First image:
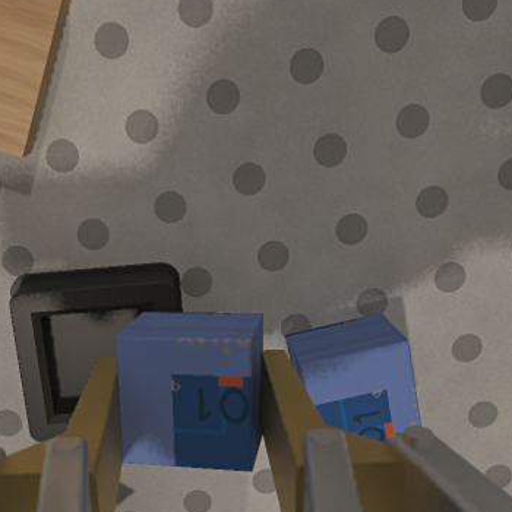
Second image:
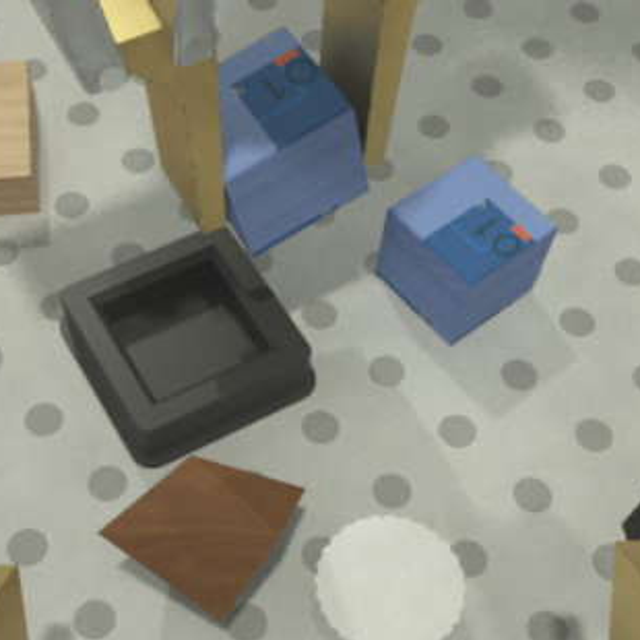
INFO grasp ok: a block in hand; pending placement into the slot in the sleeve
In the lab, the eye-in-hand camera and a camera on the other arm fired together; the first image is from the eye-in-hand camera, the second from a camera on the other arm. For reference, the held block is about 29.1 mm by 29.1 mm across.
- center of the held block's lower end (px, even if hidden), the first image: (204, 369)
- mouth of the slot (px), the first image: (99, 365)
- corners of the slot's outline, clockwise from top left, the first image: (38, 318), (147, 309), (157, 409), (53, 417)
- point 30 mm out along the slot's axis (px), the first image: (89, 411)
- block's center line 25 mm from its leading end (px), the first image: (182, 404)
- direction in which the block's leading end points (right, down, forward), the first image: [0.24, -0.22, 0.95]
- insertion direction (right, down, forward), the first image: [0.00, -0.30, 0.95]
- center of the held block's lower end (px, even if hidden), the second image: (280, 184)
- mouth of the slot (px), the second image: (184, 321)
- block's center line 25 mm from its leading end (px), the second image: (254, 99)
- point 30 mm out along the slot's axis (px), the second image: (178, 236)
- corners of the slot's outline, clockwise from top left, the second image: (98, 300), (210, 252), (272, 343), (156, 396)
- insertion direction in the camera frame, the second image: [-0.03, 0.43, 0.90]
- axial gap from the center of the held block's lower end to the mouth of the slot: 24.9 mm
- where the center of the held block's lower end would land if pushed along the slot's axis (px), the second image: (276, 256)
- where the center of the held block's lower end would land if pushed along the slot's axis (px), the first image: (198, 335)

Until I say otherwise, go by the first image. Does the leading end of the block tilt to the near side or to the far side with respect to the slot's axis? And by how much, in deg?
far side, 4°

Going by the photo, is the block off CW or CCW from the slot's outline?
It's off 2° CW.

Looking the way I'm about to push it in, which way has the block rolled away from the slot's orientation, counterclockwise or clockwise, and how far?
Clockwise, 2°.

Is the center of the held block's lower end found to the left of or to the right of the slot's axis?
right

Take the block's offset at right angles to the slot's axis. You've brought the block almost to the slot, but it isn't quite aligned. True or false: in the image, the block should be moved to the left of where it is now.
True

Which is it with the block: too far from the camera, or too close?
Too close to the camera, 9.9 mm.

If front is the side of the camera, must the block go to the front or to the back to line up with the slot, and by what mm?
To the back, 9.9 mm.

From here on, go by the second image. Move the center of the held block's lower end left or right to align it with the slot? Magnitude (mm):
left, 22.1 mm

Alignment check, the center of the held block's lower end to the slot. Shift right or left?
left
